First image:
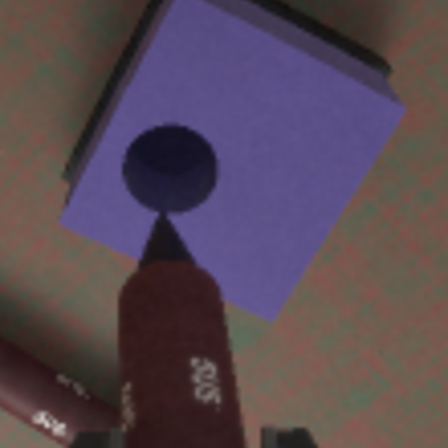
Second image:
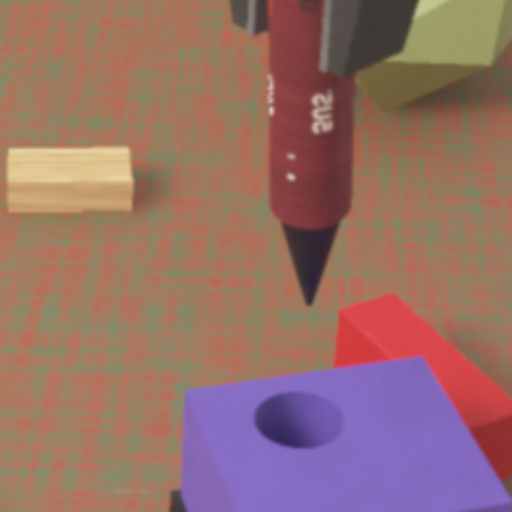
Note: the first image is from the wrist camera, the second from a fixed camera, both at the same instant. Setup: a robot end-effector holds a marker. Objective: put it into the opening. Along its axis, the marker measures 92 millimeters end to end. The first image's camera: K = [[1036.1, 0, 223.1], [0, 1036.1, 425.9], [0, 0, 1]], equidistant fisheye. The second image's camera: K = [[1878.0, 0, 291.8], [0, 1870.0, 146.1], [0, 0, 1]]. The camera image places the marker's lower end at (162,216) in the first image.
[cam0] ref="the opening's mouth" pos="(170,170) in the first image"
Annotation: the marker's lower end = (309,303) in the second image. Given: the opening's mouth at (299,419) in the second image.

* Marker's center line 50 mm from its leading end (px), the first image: (178,393)
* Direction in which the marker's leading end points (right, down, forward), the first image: [-0.09, -0.66, 0.74]
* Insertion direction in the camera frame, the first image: [-0.03, -0.55, 0.83]
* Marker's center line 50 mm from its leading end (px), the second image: (311,115)
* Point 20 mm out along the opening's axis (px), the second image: (304,345)
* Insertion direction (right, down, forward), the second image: [-0.06, 0.86, 0.50]
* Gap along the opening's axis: 30 mm
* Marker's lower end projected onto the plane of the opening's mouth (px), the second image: (300,414)
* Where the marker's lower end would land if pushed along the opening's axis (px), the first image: (165,163)
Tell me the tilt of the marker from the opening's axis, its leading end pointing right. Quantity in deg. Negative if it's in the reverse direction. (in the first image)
-4.2
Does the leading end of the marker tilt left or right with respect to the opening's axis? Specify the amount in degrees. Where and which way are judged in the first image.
Left, 4.2 deg
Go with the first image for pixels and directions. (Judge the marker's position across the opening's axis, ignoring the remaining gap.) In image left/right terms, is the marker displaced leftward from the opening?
Yes
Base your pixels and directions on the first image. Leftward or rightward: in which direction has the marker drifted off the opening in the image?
Leftward
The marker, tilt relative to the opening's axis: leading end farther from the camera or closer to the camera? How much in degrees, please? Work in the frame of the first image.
Closer, 7.8 deg
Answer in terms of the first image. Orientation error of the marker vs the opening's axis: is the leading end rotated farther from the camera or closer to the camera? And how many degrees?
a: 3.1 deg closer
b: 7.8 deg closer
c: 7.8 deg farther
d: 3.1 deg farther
b
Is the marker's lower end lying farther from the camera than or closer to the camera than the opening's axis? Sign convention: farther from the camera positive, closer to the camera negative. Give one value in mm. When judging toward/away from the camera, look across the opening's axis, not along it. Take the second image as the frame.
2
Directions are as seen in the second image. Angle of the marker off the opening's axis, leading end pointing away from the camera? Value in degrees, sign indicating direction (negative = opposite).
8.5
